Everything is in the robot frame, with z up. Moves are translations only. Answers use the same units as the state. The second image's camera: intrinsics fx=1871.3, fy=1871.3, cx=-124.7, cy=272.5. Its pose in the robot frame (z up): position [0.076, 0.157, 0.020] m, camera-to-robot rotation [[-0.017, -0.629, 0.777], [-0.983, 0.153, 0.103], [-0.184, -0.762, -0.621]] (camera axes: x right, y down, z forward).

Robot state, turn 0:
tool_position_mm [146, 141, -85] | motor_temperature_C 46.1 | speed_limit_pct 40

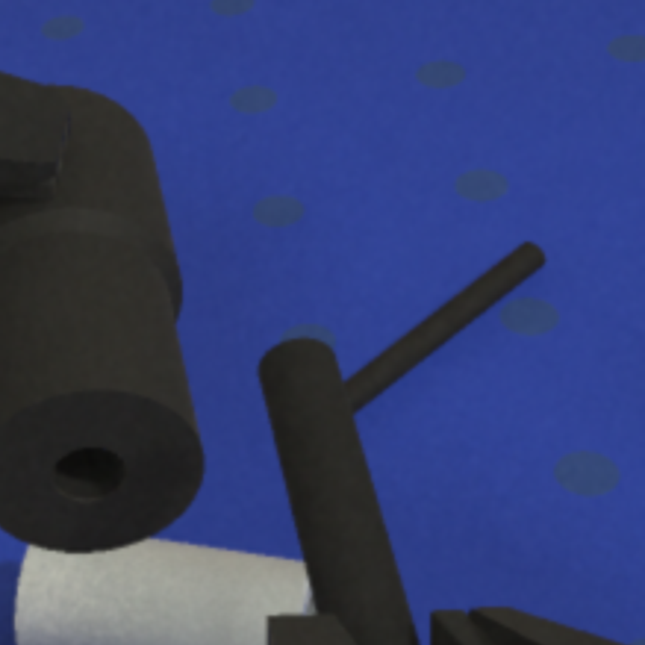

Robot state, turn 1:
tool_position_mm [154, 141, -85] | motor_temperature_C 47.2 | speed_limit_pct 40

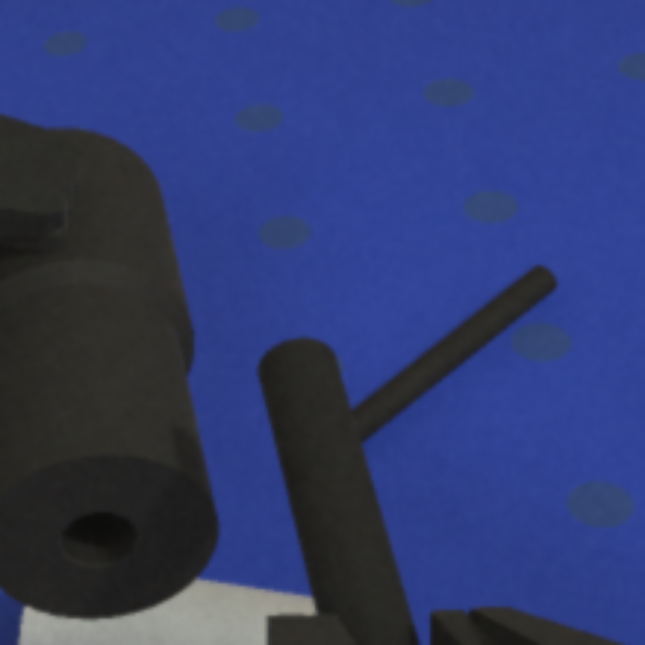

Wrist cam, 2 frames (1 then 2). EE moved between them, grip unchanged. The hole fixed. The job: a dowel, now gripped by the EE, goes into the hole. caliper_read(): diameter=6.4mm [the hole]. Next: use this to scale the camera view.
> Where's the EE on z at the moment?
-85
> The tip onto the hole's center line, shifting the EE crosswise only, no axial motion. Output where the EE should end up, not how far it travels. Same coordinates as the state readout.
[154, 158, -102]
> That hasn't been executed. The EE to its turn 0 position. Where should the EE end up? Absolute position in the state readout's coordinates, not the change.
[146, 141, -85]
